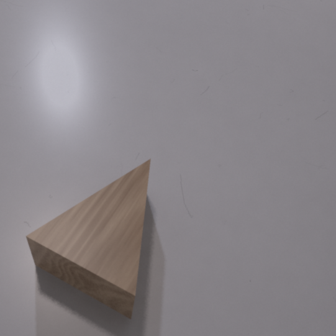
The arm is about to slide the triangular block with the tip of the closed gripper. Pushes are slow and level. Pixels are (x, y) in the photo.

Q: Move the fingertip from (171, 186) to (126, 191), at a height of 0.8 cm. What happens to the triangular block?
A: It slides, and turns counterclockwise by about 15° (seen from above).

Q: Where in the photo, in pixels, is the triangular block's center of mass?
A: (105, 239)
